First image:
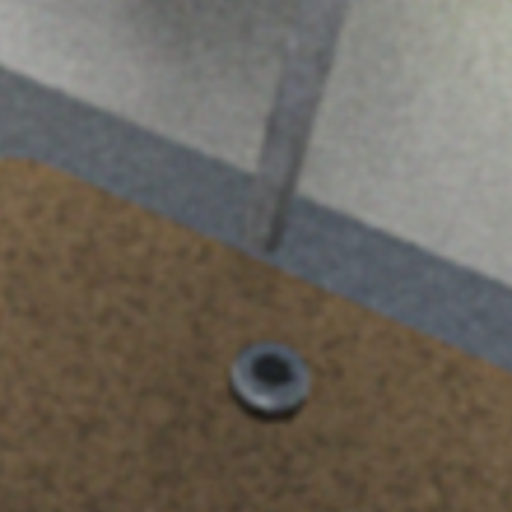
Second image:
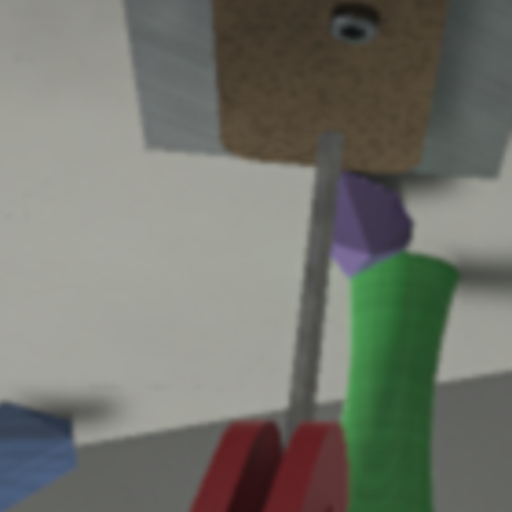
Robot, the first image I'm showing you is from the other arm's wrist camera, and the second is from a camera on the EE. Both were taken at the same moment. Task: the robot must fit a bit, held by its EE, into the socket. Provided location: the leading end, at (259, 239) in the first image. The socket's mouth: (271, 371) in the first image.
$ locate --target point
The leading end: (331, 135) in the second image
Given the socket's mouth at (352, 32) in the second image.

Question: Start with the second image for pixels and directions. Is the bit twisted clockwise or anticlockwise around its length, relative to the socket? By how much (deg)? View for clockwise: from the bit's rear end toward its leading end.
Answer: Unclear from this view: somewhere between 28 deg clockwise and 4 deg anticlockwise. A closer look or another angle would help.
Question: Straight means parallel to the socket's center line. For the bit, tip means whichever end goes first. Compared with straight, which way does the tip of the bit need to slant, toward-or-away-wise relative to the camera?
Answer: Away from the camera
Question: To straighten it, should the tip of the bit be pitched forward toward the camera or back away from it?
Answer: The tip should be pitched back away from the camera.
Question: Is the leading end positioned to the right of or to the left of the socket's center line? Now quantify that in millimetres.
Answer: Left, 0.7 mm
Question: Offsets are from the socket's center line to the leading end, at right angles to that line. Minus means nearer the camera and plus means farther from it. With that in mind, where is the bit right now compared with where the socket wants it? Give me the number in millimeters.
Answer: -2.9 mm
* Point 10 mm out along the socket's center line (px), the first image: (286, 299)
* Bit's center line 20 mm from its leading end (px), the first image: (305, 68)
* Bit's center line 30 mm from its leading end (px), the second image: (304, 387)
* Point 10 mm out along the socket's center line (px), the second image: (342, 99)
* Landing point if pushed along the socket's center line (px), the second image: (349, 20)
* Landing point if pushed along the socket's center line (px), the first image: (236, 360)
